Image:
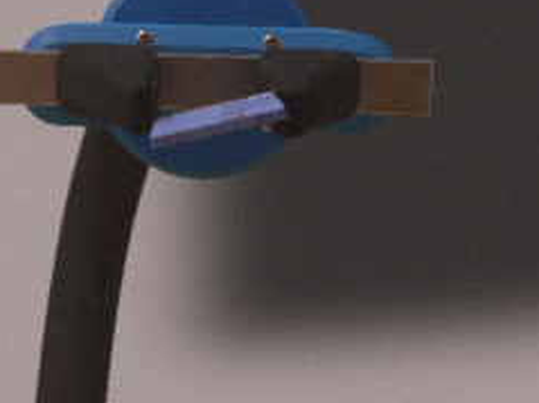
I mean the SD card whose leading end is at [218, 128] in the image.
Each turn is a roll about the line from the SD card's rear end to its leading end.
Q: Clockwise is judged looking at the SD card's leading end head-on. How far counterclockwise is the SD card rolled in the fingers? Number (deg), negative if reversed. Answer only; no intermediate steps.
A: 14

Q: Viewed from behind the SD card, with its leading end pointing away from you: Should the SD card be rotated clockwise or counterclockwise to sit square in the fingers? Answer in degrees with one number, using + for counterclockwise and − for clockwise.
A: 14

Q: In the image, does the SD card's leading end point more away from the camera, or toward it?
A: toward
